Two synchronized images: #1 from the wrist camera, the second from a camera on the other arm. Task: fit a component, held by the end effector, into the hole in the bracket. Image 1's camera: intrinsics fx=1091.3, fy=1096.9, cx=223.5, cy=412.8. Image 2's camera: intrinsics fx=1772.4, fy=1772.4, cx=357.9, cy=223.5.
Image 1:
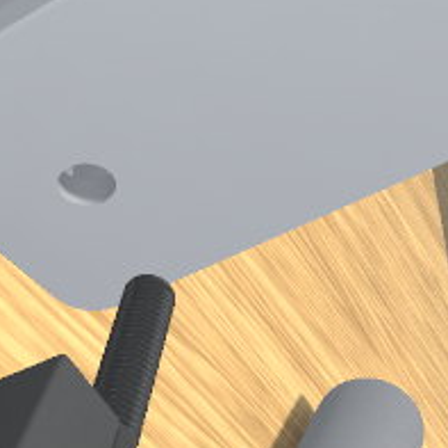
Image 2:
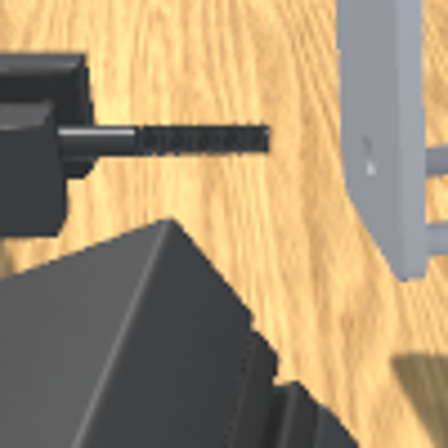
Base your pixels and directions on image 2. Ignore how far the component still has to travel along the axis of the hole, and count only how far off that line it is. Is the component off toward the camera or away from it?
toward

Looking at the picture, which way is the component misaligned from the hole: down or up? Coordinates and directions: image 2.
Up

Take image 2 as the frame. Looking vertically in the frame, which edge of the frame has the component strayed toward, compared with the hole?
The top edge

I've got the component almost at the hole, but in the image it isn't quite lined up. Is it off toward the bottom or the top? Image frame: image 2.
top

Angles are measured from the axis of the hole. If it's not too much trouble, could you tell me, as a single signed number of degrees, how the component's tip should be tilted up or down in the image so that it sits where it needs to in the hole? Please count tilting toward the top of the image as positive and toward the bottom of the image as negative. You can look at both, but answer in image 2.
+7°

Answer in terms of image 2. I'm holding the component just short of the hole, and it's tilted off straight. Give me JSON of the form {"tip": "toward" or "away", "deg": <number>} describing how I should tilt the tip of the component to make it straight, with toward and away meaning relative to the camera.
{"tip": "away", "deg": 18}

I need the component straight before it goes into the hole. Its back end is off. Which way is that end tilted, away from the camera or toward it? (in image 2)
Away from the camera.

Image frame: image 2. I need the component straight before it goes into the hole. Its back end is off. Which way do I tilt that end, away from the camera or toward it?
Toward the camera.
